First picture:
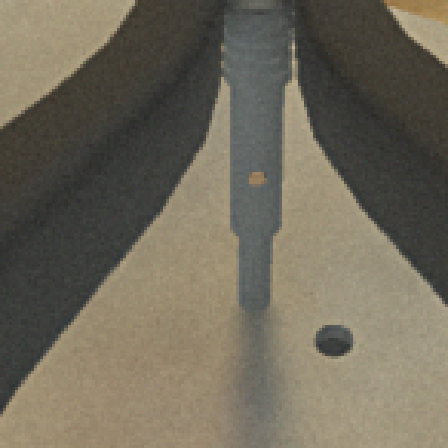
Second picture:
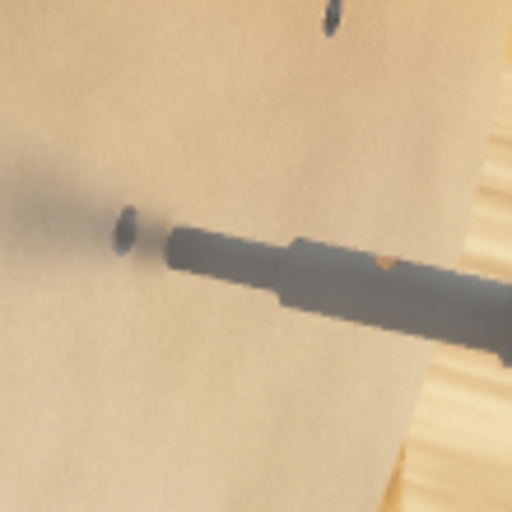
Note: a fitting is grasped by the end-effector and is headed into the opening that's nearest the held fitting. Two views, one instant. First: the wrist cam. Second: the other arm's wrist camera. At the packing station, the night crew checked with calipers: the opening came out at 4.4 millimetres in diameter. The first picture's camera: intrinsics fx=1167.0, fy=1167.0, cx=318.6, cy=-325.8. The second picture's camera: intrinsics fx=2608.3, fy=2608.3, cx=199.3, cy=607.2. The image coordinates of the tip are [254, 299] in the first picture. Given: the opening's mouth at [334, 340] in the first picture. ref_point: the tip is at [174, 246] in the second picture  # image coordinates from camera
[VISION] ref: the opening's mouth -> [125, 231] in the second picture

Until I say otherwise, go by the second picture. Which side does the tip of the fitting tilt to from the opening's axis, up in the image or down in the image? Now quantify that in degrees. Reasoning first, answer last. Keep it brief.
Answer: Tip at [174, 246]
20 mm back along its center line: [391, 294]
If it were straight, that would be at [394, 295]
The difference has a component of 0.9 px up in the image
At about 12.23 px/mm, that's 0.9 / 12.23 = 0.1 mm
Its tail end leans asin(0.1 / 20) = 0° that way
Answer: 0°

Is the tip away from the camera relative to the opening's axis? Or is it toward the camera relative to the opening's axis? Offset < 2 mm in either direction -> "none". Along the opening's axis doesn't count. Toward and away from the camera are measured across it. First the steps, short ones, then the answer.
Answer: The second picture: tip at [174, 246], opening at [125, 231]
The first picture: tip at [254, 299], opening at [334, 340]
Let g be the gap along the axis, d the offset away from the second picture's camera, and s the offset downward in the second picture
s ≈ 0.4 mm
In the second picture it looks 4.4 mm out along the axis: 0.92 g + 0.39 d = 4.4
In the first picture it looks -9.1 mm across the axis (right is positive): -0.88 d + 0.48 s = -9.1
Solving: g = 0.3 mm, d = 10.6 mm
Answer: Away
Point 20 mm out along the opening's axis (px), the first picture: [333, 189]
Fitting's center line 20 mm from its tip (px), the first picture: [256, 155]
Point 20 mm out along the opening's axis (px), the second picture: [353, 282]
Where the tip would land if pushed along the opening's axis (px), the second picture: [172, 246]
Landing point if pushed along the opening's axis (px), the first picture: [255, 301]
